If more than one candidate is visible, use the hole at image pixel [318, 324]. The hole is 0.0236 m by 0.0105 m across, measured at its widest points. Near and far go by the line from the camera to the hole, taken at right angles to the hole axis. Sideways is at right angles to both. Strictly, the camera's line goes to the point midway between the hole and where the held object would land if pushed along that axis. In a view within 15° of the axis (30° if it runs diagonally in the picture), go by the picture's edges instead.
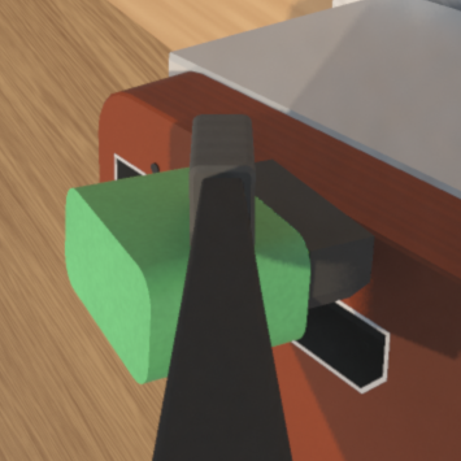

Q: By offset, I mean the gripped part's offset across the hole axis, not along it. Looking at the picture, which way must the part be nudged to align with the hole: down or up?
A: Down

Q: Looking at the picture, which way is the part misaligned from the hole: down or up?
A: Up

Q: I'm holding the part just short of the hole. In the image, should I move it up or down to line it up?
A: down

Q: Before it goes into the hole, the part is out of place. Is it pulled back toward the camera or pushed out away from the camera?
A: Pulled back

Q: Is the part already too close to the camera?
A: Yes

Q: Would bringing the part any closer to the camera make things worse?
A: Yes

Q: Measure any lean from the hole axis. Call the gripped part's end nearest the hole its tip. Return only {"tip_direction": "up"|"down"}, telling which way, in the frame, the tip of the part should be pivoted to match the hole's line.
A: {"tip_direction": "up"}

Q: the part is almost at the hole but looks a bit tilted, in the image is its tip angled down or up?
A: its tip is angled down.

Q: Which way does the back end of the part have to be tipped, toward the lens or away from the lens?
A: Toward the lens

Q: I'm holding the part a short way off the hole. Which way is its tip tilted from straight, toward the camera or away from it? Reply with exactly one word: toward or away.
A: toward

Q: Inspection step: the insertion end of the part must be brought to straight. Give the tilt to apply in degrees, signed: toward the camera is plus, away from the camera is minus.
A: -5.8°
